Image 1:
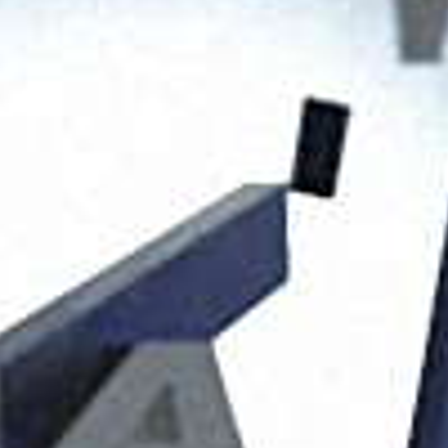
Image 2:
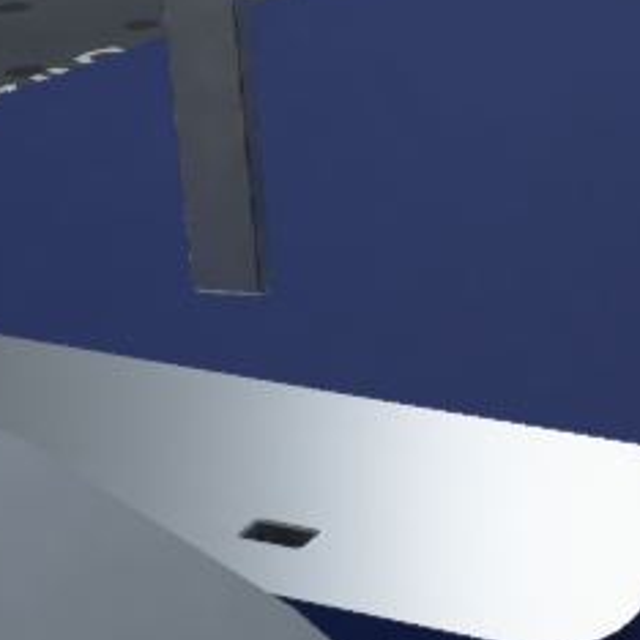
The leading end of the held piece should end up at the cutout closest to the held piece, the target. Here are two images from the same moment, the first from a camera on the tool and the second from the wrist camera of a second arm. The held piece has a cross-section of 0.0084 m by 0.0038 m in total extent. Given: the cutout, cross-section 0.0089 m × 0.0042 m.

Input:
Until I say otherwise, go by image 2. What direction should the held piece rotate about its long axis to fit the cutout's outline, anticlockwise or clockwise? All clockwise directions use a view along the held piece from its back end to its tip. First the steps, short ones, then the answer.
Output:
Across its tip, its midline runs from x=202, y=289 to x=264, y=293
Matched to the cutout, that would run from x=205, y=287 to x=261, y=294
So it's rolled about 12° anticlockwise
So: Clockwise
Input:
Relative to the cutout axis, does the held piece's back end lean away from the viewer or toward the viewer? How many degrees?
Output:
Away, 8 degrees
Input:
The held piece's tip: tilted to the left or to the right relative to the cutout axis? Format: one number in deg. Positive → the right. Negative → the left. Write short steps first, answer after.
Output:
Tip at x=233, y=291
30 mm back along its center line: x=207, y=24
If it were straight, that would be at x=186, y=34
The difference has a component of 23.1 px to the right
At about 9.54 px/mm, that's 23.1 / 9.54 = 2.4 mm
Its back end leans asin(2.4 / 30) = 5° that way, so its tip points to the left
So: -5
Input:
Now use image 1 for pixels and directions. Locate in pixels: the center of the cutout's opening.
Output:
x=319, y=148
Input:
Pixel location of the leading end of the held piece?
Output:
x=270, y=230
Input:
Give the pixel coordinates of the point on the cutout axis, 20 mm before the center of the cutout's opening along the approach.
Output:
x=286, y=196
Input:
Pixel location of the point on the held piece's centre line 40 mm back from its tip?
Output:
x=67, y=370
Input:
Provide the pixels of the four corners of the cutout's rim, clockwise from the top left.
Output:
x=303, y=97, x=350, y=106, x=334, y=200, x=288, y=190
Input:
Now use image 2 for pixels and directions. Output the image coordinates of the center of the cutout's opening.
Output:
x=278, y=533
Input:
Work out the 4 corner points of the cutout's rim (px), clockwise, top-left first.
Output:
x=238, y=535, x=258, y=519, x=318, y=531, x=299, y=547
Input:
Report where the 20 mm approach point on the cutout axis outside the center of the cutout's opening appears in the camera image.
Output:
x=252, y=390
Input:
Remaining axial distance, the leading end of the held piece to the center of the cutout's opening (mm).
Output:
33.3 mm
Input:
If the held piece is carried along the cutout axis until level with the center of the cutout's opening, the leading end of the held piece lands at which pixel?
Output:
x=278, y=536
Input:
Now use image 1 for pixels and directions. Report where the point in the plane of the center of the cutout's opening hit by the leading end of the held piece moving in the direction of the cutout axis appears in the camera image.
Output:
x=326, y=146
